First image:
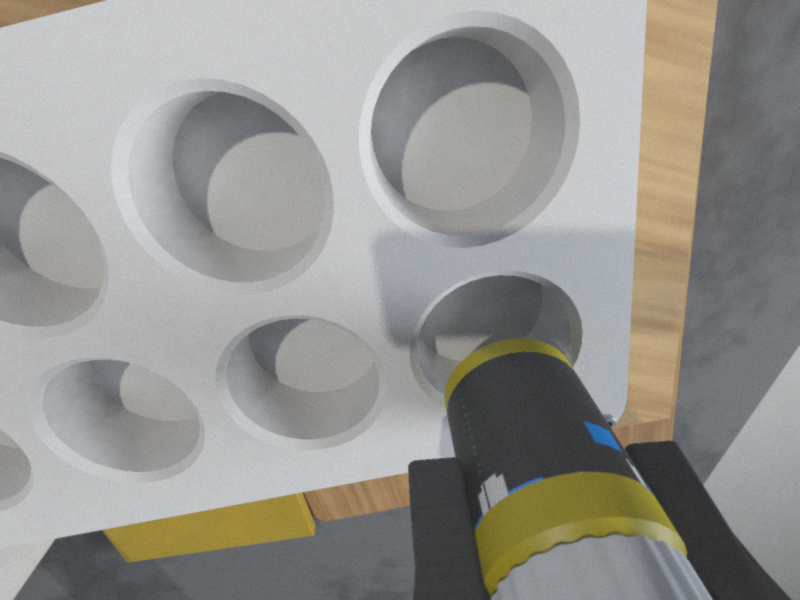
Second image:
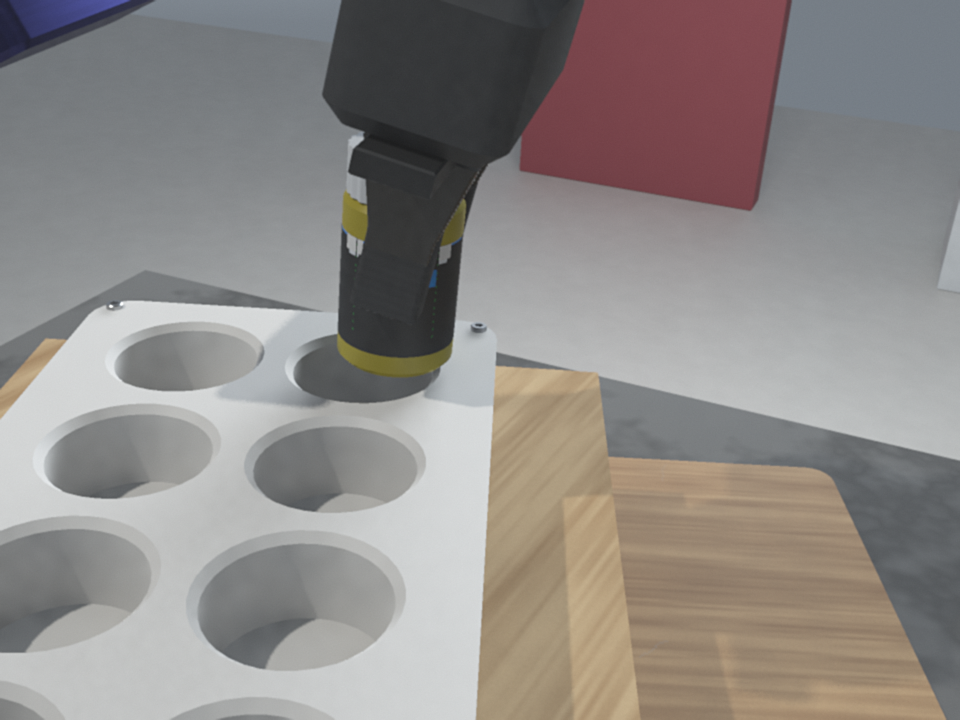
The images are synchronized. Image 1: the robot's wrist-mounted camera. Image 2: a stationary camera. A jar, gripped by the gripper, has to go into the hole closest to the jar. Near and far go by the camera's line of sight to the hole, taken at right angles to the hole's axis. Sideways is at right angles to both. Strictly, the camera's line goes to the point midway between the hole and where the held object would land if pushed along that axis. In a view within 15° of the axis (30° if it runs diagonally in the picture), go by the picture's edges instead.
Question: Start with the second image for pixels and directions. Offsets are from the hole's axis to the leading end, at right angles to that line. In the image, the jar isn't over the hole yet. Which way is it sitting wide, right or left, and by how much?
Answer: Right, 8 mm

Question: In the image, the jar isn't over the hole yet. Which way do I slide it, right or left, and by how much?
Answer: Left, 8 mm

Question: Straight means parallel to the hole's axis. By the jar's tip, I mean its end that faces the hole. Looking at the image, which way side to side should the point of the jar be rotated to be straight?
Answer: Right

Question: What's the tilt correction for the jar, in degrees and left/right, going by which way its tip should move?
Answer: 3° right
